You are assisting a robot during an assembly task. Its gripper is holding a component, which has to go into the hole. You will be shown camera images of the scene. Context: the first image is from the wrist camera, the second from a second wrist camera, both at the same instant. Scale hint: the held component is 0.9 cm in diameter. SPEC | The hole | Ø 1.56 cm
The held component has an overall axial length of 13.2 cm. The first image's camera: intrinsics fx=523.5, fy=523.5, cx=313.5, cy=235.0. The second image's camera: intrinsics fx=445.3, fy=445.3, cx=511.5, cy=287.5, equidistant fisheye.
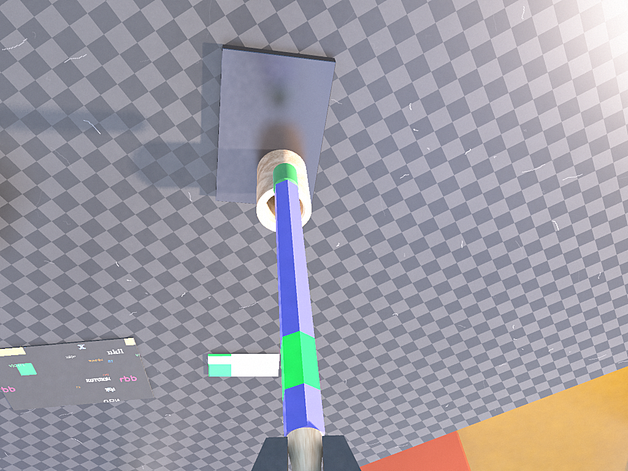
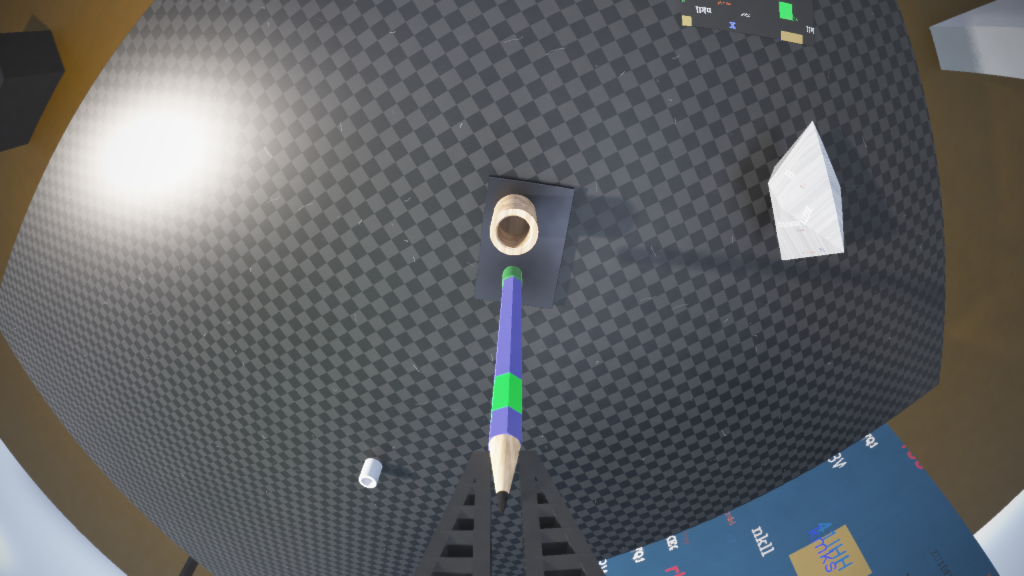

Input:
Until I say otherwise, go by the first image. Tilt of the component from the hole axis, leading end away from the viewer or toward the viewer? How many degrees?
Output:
0 deg
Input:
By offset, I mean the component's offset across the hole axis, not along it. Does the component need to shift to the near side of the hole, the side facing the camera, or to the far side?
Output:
far
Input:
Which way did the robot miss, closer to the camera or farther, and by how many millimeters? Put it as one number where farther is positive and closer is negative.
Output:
-19 mm
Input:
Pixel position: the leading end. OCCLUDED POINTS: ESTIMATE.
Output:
x=284, y=172
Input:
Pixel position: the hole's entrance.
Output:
x=284, y=210
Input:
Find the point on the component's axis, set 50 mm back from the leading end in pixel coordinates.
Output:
x=290, y=254
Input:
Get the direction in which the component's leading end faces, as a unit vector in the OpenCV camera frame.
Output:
[-0.08, -0.58, 0.81]
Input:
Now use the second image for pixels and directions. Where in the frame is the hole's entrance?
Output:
x=513, y=232
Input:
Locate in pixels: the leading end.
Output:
x=512, y=274
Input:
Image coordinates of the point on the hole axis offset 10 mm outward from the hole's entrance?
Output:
x=513, y=238
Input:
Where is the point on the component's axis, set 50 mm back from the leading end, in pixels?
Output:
x=510, y=326
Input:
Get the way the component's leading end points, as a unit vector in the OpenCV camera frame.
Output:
[0.02, -0.41, 0.91]
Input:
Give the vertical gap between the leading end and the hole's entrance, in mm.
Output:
4 mm
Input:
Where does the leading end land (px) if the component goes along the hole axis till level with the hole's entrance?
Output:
x=512, y=271
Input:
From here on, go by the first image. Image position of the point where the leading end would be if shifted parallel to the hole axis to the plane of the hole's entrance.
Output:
x=284, y=167
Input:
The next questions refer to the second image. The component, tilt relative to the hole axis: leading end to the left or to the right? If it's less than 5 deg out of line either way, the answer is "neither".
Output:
neither
